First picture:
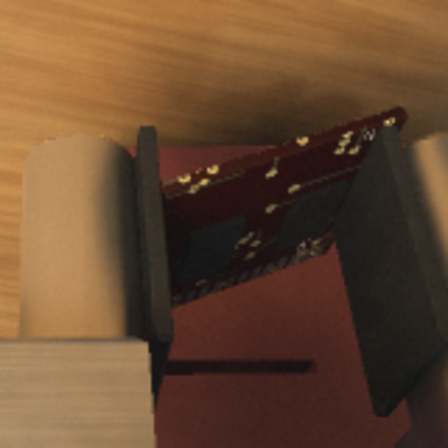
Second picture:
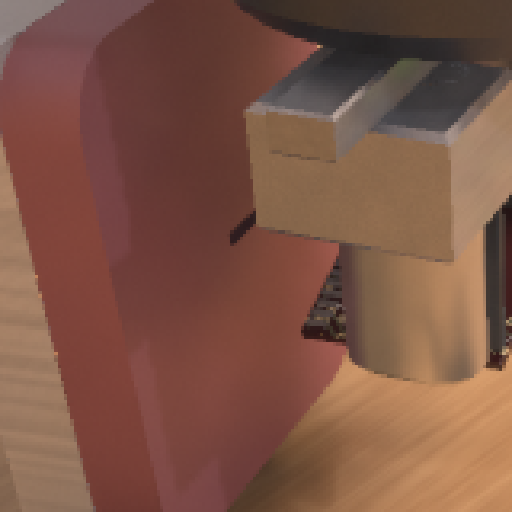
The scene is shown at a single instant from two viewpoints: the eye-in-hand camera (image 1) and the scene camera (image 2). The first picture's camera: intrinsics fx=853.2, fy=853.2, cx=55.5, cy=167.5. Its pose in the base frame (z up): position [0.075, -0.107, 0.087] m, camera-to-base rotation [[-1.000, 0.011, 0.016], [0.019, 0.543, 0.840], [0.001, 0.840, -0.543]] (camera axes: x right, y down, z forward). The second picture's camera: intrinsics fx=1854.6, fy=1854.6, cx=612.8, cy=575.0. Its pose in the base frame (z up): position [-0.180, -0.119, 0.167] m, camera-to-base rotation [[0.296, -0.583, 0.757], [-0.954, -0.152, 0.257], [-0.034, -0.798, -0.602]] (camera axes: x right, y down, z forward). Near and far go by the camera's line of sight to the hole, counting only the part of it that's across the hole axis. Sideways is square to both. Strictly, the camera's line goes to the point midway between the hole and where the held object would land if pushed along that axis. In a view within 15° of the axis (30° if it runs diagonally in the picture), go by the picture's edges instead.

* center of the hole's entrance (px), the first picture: (210, 367)
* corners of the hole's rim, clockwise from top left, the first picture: (104, 360), (315, 359), (317, 373), (105, 375)
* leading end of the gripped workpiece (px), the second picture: (337, 260)
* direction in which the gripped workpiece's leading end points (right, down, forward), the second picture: [-0.94, -0.18, 0.28]
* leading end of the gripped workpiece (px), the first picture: (231, 282)
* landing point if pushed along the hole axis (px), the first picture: (220, 311)
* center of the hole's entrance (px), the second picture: (275, 196)
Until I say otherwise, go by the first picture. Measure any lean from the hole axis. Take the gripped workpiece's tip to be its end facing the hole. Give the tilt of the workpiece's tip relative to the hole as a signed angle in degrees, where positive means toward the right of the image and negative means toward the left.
-2°
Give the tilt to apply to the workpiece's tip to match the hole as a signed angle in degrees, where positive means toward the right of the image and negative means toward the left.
+2°
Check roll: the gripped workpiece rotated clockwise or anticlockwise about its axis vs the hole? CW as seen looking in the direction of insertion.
anticlockwise
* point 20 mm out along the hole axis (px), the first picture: (231, 311)
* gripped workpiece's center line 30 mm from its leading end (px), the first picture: (282, 162)
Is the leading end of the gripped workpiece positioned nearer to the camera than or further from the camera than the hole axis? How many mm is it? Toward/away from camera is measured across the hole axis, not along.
further, 8.8 mm
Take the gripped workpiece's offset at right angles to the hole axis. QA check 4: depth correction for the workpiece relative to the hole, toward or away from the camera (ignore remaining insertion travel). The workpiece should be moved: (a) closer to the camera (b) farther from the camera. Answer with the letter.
a
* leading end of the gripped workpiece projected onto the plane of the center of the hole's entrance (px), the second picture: (276, 253)
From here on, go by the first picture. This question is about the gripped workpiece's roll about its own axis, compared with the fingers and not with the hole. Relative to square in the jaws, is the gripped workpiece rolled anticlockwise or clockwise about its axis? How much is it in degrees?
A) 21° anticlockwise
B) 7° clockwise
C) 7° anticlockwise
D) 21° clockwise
A
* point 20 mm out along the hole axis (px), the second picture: (395, 209)
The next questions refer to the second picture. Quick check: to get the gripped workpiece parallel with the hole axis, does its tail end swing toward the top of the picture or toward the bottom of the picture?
up
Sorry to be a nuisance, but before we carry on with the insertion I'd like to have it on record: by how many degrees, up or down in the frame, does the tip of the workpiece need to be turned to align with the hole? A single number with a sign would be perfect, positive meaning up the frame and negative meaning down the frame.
-2°
